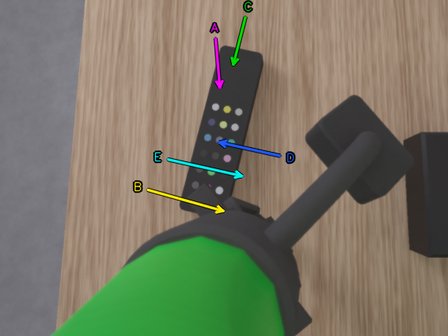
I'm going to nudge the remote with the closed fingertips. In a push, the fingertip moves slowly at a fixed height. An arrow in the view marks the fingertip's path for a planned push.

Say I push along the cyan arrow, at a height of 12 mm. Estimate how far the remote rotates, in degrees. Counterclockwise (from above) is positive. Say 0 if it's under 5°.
37

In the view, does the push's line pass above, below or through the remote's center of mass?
Below it

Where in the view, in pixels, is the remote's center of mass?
(223, 130)

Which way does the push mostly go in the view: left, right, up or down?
right

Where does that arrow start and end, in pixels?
From (168, 159) to (241, 175)
